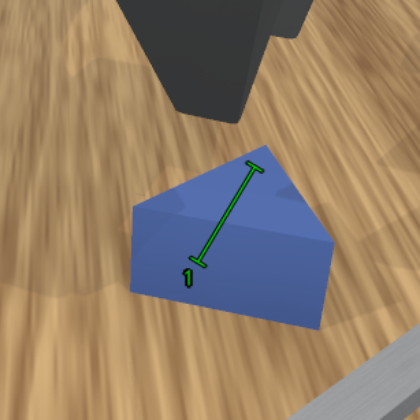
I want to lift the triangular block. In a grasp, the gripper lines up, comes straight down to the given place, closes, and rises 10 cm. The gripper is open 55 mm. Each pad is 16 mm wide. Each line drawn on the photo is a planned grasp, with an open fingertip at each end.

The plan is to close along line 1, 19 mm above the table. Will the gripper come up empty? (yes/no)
no
